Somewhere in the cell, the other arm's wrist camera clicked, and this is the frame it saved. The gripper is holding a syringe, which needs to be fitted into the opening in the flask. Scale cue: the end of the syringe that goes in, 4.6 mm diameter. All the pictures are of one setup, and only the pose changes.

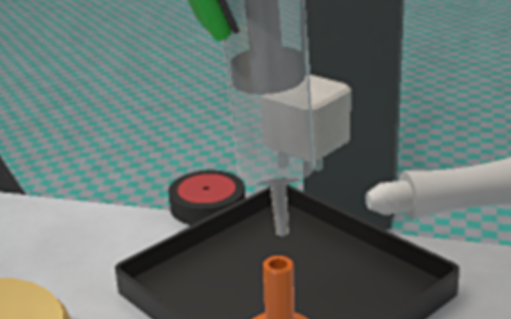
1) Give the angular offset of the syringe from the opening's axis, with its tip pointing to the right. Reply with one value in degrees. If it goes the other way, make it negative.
+3
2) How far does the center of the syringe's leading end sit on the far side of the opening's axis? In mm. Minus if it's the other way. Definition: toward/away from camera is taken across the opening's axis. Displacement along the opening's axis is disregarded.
+2.2

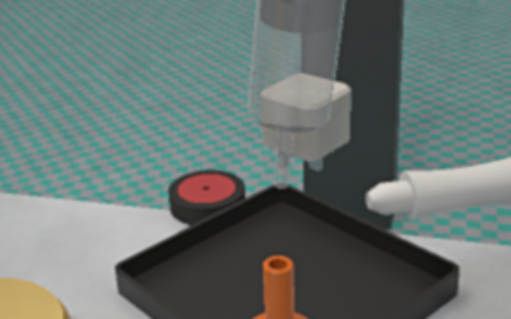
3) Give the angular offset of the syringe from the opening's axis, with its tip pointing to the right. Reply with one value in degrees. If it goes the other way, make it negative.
-7
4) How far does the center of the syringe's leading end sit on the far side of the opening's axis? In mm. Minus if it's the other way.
-0.9

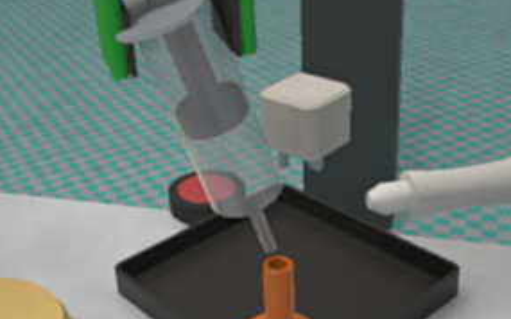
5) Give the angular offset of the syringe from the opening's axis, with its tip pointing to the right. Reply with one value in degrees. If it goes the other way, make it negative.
+16
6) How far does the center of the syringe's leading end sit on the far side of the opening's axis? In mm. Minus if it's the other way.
+7.2
